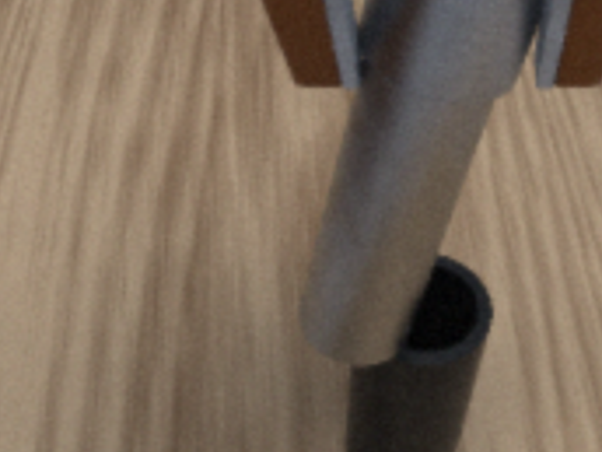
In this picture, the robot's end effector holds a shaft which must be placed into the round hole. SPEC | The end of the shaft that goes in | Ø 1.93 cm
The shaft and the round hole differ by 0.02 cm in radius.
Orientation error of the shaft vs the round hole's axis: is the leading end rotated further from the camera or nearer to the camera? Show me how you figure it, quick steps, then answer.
If it were straight, the shaft would be seen about 35° from end-on
It's seen about 43° from end-on
Its top leans 43 - 35 = 8° further from the camera, so its leading end points nearer to the camera
Answer: Nearer

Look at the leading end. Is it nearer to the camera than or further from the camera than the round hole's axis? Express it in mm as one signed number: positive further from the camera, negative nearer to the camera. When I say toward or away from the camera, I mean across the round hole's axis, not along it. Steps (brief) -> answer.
Leading end at (353, 321), round hole at (424, 306)
Gap along the axis ≈ 2.1 mm
Pushed straight in, it lands at (352, 328)
Its miss has a component of 31.1 px nearer to the camera
Scale that way ≈ 4.62 px/mm
Offset = 31.1 / 4.62 = 6.7 mm
Answer: -6.7

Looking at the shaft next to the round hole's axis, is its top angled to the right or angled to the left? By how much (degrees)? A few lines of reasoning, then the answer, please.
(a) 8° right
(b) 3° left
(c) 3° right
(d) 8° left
Leading end at (353, 321)
50 mm back along its center line: (425, 89)
If it were straight, that would be at (369, 109)
The difference has a component of 52.5 px to the right
At about 7.26 px/mm, that's 52.5 / 7.26 = 7.2 mm
Its top leans asin(7.2 / 50) = 8° that way, so its leading end points to the left
Answer: a

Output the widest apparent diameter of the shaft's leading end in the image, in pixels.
111 px

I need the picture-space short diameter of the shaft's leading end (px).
81 px

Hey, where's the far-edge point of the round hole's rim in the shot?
(428, 263)

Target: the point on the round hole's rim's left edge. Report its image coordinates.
(369, 299)

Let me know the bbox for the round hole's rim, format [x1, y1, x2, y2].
[369, 263, 478, 352]

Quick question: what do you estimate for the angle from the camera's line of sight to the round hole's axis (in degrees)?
36°

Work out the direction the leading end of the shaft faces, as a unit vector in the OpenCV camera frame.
[-0.27, 0.70, 0.66]

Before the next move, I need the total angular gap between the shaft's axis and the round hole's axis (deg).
11°
